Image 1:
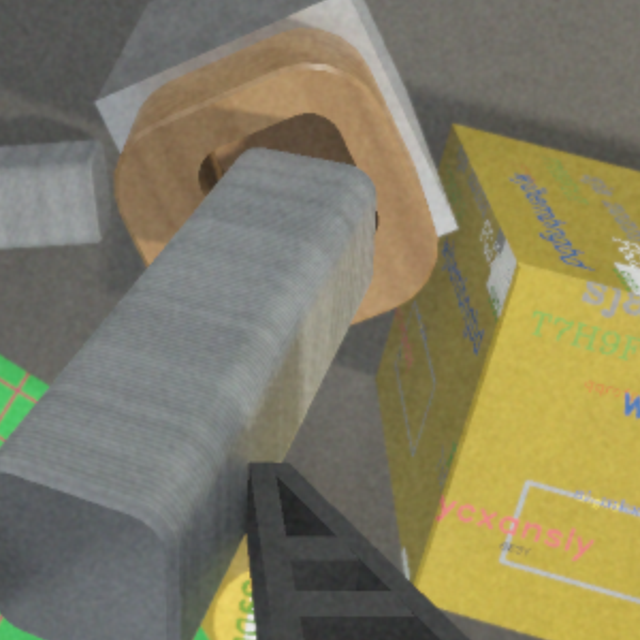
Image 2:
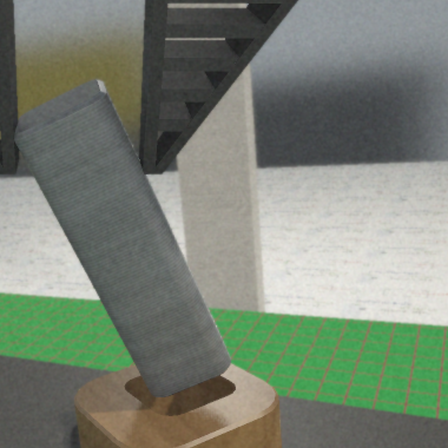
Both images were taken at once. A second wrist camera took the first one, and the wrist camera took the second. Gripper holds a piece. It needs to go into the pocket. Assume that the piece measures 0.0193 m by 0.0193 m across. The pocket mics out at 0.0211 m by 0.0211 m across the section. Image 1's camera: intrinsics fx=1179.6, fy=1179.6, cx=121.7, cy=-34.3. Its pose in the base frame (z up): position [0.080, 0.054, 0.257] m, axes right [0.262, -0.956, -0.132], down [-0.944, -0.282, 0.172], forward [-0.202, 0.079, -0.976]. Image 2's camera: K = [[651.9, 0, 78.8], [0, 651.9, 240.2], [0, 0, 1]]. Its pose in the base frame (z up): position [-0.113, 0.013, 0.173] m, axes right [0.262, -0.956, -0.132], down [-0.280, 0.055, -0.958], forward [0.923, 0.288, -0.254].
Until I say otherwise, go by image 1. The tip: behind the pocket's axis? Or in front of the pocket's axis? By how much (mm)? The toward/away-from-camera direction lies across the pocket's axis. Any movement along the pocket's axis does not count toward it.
0 mm
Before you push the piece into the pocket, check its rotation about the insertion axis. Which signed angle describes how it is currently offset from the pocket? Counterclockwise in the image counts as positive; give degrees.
-27°
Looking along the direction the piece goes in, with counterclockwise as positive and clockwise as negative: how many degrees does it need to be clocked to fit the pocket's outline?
27°
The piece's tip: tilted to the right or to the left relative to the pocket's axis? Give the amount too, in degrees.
19 degrees right
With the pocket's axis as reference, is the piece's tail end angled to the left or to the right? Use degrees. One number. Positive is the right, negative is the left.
-19
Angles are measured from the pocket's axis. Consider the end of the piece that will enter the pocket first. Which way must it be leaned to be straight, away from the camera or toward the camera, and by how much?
Away from the camera, 7°
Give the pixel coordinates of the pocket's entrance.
(287,198)
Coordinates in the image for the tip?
(305,217)
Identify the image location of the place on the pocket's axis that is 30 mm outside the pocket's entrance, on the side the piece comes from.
(289,294)
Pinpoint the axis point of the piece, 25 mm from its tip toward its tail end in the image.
(239,319)
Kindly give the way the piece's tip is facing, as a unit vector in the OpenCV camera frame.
[0.44, -0.29, 0.85]
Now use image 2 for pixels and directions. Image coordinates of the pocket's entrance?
(178,386)
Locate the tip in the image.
(186,363)
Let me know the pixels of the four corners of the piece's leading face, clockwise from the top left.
(147,356), (214,328), (231,370), (156,401)
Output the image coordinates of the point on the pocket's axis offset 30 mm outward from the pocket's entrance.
(166,263)
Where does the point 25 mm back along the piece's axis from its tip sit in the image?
(142,275)
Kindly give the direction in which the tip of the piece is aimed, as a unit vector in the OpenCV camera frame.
[0.44, 0.82, 0.36]
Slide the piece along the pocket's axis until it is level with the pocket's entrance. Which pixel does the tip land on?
(189,386)
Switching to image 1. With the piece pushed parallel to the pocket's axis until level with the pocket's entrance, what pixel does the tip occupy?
(304,202)
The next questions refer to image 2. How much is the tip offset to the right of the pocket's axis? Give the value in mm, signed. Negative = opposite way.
2
